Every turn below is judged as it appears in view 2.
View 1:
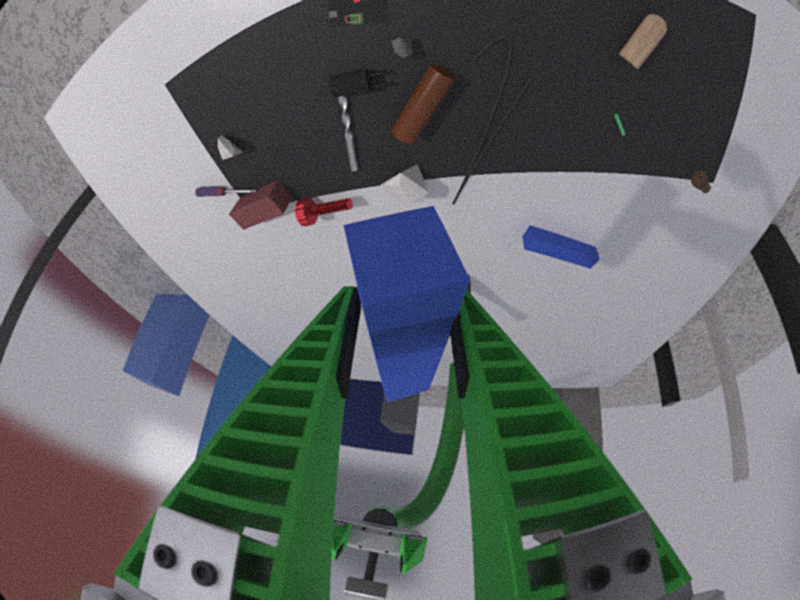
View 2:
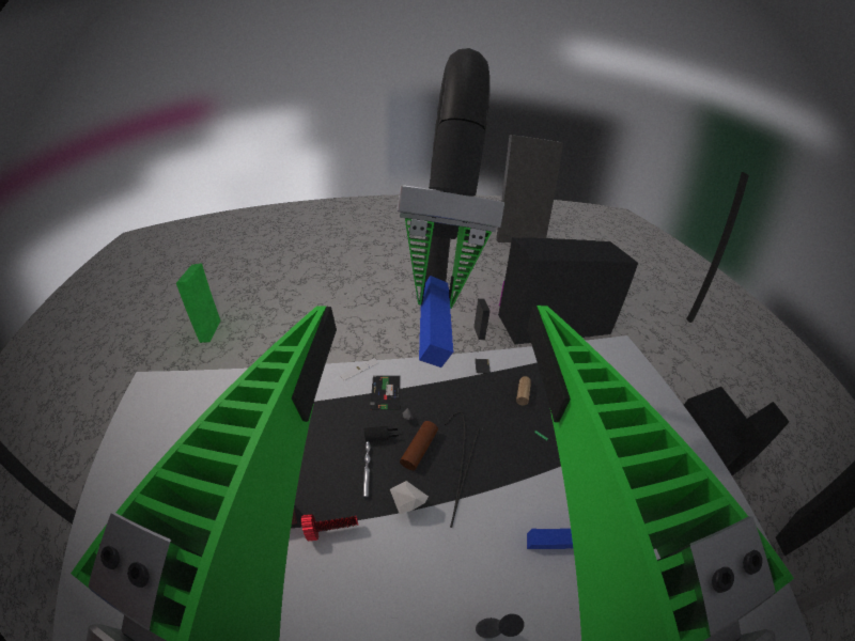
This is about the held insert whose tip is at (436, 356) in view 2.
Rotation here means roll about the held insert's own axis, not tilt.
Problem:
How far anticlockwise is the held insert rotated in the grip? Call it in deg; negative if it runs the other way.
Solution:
-17

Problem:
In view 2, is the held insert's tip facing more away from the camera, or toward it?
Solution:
toward
